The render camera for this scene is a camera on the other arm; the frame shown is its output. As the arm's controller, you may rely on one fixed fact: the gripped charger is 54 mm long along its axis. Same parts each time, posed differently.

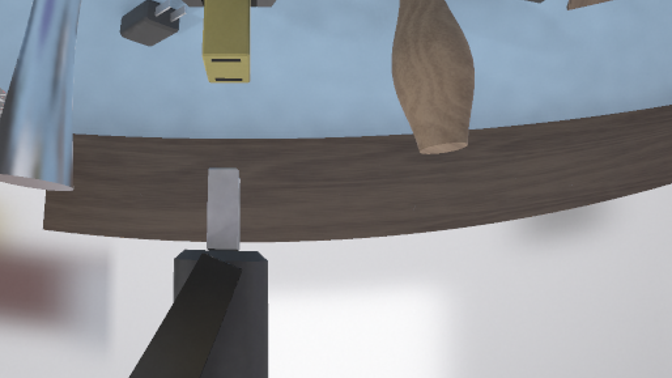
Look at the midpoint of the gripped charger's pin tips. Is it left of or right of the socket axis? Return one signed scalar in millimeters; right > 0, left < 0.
0.0
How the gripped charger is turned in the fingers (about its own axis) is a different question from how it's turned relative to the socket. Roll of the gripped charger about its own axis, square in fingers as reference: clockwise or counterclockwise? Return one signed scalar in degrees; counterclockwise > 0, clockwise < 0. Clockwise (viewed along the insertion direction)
0
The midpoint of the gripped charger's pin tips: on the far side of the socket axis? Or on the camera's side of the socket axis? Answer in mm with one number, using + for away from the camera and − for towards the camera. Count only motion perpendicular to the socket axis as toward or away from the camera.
0.0
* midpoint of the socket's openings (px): (227, 70)
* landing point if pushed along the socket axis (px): (227, 70)

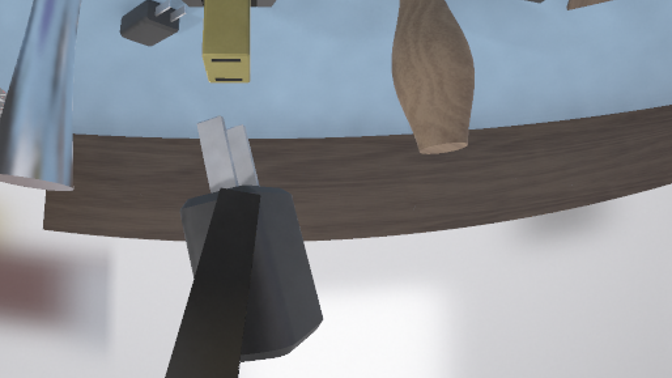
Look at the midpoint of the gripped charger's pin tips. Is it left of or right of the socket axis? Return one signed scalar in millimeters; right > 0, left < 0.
-1.1
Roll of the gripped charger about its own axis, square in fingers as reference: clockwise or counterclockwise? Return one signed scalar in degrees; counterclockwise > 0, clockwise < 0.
22
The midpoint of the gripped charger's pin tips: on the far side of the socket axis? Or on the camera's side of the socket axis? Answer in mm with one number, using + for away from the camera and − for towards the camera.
4.7
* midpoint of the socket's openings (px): (227, 70)
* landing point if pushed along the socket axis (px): (222, 77)

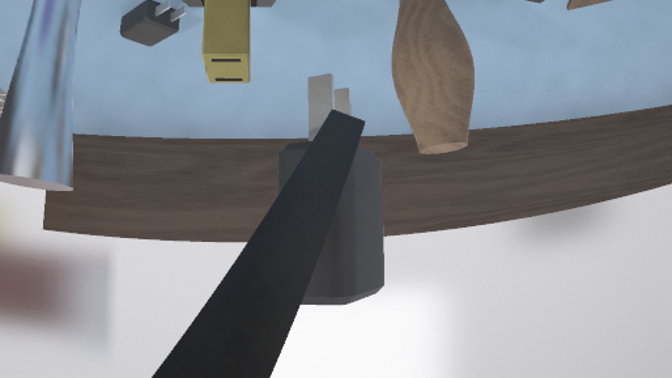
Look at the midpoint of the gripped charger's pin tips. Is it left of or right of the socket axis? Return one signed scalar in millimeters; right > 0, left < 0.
25.5
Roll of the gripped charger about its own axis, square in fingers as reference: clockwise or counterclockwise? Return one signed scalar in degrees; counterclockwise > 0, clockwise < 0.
30
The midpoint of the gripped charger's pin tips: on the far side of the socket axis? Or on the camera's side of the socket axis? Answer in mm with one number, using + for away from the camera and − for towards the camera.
9.6
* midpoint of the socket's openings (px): (227, 70)
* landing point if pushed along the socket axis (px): (329, 81)

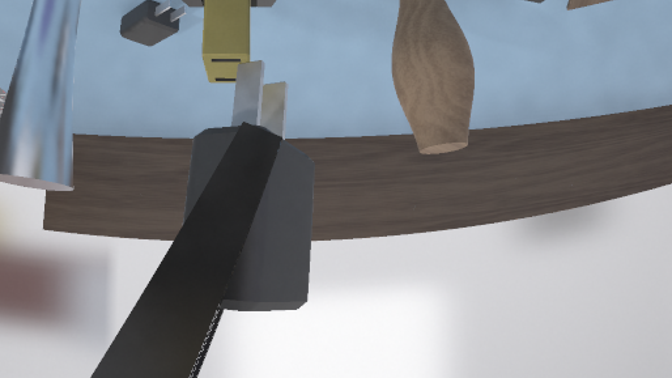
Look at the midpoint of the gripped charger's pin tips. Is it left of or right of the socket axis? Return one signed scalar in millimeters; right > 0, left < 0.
8.8
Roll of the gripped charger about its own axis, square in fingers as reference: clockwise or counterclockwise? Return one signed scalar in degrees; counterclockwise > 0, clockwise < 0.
28
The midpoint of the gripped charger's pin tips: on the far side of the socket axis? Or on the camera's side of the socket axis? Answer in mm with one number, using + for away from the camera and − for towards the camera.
-0.6
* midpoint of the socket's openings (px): (227, 70)
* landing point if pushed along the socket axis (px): (263, 69)

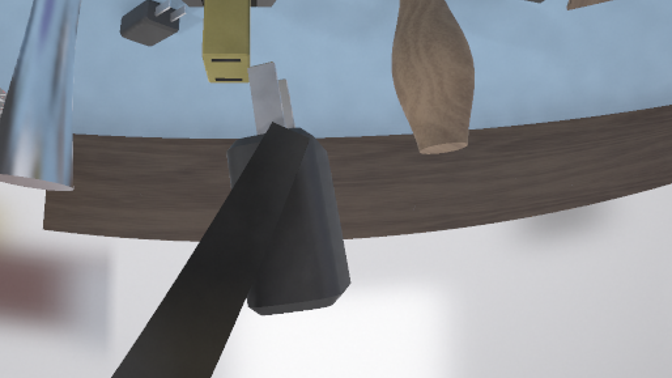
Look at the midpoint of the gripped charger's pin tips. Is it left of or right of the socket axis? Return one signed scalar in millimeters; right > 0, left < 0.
9.8
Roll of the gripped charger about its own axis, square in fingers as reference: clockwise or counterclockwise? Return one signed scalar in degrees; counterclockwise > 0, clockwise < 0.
16
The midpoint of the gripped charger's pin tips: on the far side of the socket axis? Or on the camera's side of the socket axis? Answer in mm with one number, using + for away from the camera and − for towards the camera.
-0.2
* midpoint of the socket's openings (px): (227, 70)
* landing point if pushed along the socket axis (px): (267, 70)

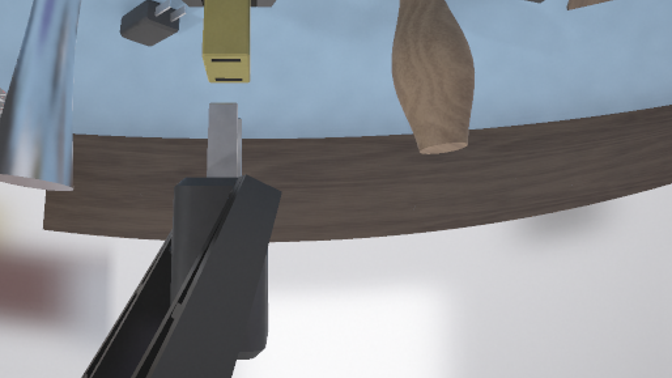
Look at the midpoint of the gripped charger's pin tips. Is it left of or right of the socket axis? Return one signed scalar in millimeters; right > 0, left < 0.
0.0
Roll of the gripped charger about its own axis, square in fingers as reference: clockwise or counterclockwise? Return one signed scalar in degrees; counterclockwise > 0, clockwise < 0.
23
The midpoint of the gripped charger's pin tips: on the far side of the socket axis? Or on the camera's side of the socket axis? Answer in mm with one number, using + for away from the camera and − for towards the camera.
0.1
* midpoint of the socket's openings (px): (227, 70)
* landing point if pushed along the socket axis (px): (227, 70)

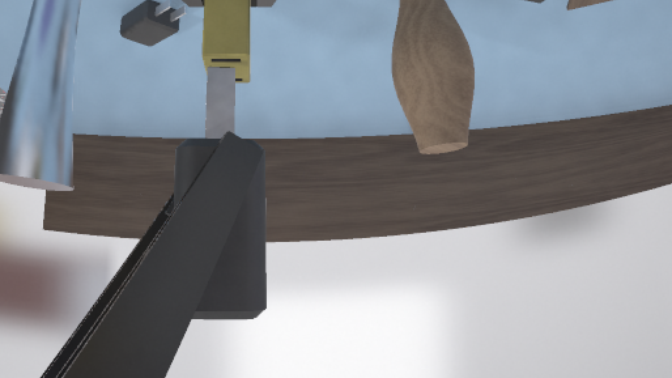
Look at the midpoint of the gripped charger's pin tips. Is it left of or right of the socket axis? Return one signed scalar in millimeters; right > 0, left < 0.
-1.7
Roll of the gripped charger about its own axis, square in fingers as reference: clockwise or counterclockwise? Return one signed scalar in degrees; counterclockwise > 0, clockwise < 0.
10
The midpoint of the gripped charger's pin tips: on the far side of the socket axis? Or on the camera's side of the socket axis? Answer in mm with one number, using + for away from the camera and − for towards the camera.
-0.9
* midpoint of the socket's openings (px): (227, 70)
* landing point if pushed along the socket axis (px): (220, 69)
